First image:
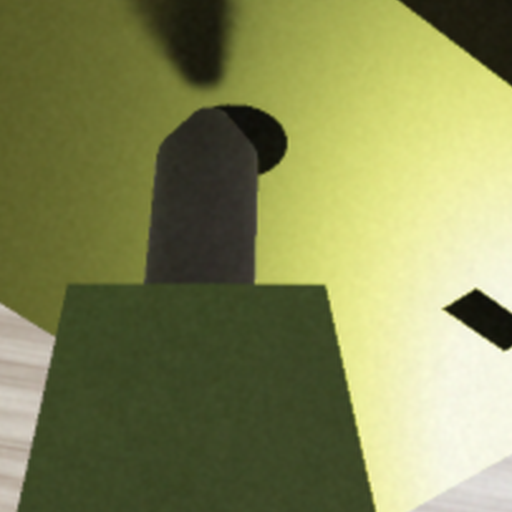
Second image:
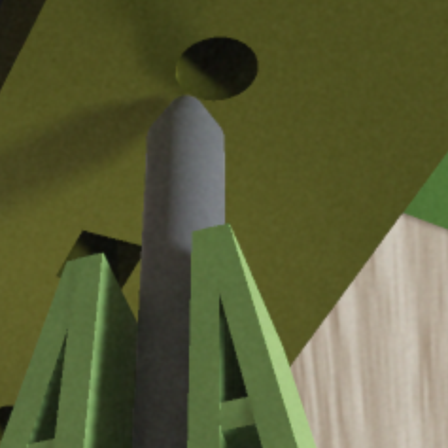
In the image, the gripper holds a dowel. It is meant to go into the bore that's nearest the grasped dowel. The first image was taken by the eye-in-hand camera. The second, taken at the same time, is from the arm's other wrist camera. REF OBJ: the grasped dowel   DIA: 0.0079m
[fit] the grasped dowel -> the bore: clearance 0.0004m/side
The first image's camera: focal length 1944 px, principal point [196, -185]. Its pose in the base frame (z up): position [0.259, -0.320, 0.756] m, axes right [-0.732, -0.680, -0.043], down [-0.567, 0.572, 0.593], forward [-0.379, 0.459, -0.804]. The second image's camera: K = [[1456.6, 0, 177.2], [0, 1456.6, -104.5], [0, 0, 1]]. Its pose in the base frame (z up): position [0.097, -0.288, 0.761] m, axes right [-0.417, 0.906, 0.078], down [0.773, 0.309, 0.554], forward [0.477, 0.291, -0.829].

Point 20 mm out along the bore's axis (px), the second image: [238, 209]
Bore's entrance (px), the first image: [234, 142]
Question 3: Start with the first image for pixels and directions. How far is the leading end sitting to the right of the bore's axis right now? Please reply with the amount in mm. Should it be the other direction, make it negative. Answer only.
-2.0
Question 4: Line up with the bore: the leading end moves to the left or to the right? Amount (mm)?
Right, 2.0 mm
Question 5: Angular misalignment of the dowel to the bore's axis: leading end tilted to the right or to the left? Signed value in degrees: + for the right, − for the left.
0
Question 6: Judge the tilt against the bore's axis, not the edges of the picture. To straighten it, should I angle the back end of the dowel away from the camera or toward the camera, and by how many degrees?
Away from the camera, 6 degrees
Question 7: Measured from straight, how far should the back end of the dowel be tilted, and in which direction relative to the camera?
6°, away from the camera
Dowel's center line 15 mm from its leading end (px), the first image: [201, 256]
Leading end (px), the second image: [186, 106]
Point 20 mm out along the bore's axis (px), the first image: [226, 342]
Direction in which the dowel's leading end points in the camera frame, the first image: [0.05, -0.51, 0.86]
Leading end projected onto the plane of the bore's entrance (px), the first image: [210, 104]
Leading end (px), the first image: [209, 122]
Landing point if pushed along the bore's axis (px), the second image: [184, 93]
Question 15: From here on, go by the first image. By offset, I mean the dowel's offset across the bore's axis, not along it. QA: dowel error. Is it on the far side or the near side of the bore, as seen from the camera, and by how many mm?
Near side, 4.2 mm
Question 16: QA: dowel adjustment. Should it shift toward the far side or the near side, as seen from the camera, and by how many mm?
Far side, 4.2 mm
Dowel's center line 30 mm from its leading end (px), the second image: [181, 346]
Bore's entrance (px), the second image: [217, 69]
